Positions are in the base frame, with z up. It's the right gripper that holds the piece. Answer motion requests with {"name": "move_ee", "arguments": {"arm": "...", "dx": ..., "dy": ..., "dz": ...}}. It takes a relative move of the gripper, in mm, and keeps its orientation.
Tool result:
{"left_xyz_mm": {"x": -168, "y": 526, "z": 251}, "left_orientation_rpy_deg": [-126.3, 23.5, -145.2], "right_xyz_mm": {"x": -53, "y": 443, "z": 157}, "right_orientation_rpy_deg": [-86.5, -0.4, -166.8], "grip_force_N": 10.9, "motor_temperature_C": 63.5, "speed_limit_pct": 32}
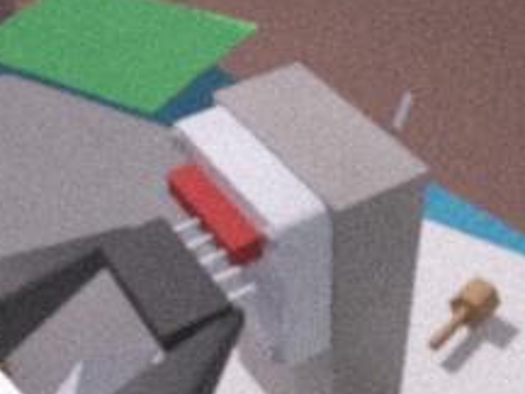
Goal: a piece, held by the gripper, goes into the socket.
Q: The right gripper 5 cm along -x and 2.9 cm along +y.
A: {"name": "move_ee", "arguments": {"arm": "right", "dx": -50, "dy": 29, "dz": 0}}
